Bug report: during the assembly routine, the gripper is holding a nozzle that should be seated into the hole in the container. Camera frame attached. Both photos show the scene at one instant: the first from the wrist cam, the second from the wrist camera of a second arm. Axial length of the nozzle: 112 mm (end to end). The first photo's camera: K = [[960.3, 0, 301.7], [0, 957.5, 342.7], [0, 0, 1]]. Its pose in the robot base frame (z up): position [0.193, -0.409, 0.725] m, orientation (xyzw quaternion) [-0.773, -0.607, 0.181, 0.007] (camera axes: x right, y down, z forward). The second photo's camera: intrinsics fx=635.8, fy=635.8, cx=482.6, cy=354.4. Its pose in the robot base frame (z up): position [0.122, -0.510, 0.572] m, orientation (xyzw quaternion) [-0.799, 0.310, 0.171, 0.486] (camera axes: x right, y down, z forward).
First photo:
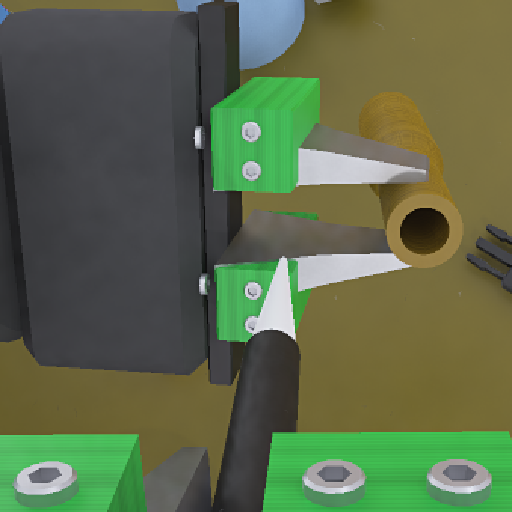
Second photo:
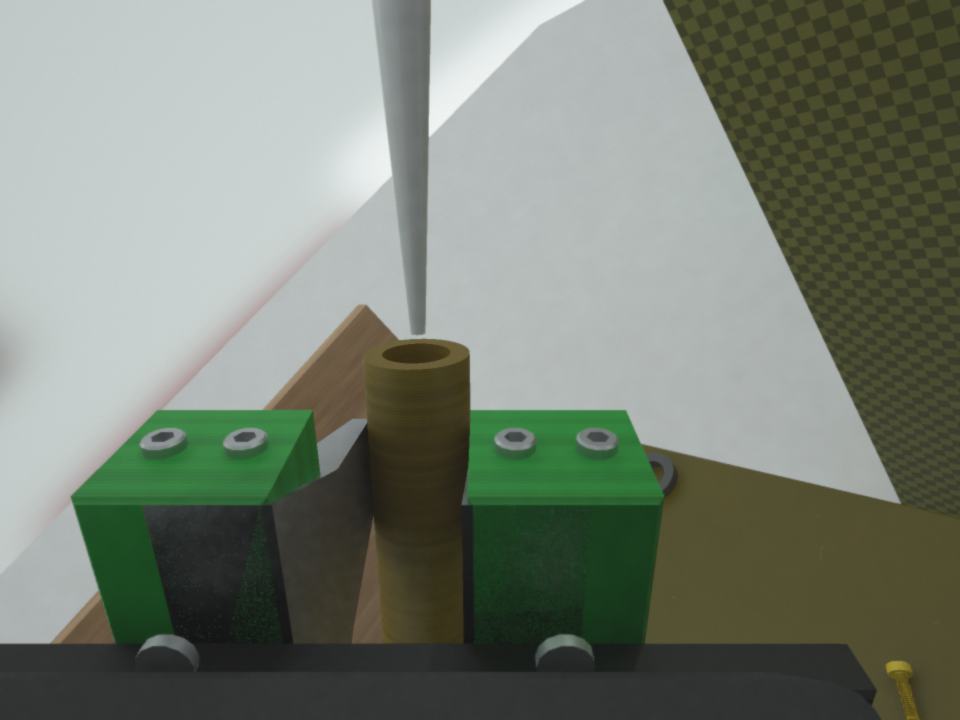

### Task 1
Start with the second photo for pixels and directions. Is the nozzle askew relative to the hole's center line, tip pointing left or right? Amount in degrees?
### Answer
0 deg
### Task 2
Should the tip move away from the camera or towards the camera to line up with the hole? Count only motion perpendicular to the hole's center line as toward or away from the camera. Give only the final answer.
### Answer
Away
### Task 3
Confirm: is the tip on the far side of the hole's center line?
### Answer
No
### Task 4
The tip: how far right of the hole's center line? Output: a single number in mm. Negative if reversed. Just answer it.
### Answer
+0.3
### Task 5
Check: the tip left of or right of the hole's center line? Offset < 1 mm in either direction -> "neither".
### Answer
neither
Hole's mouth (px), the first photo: [424, 231]
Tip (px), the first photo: [283, 260]
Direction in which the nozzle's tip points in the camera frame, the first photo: [0.02, -0.37, 0.93]
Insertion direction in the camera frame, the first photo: [0.03, -0.38, 0.92]
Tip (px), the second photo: [418, 333]
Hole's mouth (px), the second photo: [416, 353]
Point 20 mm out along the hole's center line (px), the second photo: [410, 220]
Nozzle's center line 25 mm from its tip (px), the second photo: [404, 72]
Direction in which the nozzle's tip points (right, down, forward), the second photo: [0.02, 0.96, 0.28]
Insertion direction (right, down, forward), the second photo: [0.01, 0.96, 0.29]
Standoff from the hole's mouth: 11.0 mm
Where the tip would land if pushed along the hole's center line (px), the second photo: [422, 431]
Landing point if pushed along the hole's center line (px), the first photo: [286, 245]
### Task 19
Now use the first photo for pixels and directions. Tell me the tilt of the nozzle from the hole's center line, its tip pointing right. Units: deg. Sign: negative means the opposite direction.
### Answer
-1
